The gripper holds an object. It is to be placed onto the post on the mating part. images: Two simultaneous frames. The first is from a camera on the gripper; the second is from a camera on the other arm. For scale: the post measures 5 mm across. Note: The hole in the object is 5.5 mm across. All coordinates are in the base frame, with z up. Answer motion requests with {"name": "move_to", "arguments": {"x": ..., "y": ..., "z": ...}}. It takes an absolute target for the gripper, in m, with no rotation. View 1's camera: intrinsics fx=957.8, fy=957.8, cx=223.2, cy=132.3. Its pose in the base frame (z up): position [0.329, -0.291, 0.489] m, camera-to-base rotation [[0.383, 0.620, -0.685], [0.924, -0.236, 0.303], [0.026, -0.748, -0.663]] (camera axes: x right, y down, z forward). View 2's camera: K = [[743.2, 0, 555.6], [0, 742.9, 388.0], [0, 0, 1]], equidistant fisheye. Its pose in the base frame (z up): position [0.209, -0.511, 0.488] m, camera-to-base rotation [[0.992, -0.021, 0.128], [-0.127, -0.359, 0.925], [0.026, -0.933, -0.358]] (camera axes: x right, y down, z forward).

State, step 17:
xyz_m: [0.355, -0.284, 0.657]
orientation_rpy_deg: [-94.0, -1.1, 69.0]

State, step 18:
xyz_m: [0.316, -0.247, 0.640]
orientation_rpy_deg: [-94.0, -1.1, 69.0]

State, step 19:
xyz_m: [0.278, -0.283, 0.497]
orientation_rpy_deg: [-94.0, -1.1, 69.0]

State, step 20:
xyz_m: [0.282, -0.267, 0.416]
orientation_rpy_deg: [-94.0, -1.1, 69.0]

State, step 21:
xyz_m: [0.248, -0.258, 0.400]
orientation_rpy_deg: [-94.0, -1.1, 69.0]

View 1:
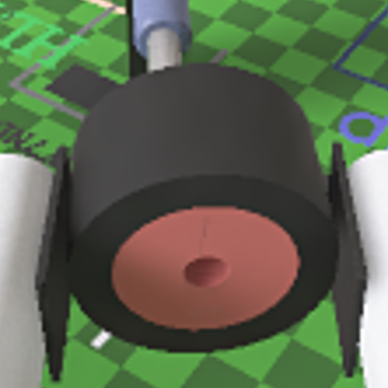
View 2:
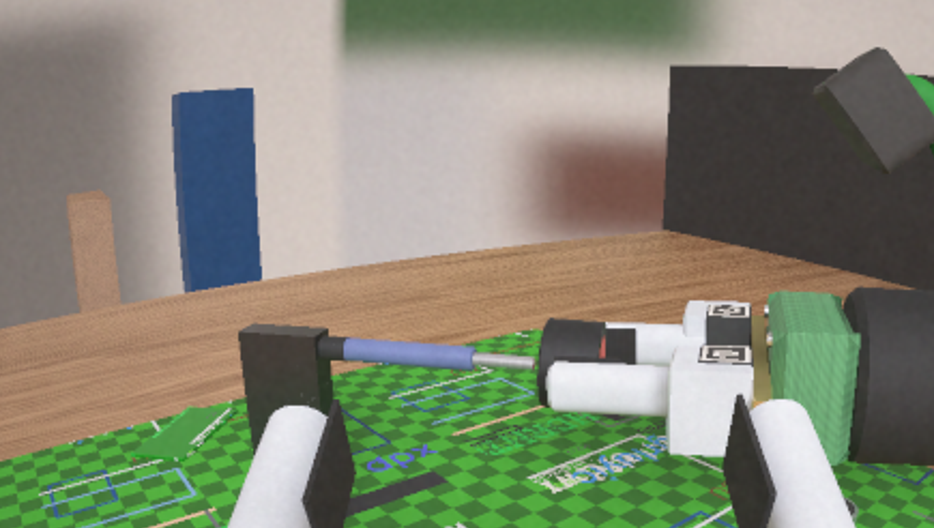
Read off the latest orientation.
[-94.0, -1.1, 69.0]
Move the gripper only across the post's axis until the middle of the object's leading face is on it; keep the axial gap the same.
{"name": "move_to", "arguments": {"x": 0.247, "y": -0.261, "z": 0.400}}
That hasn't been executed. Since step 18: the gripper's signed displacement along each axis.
[-0.068, -0.011, -0.240]
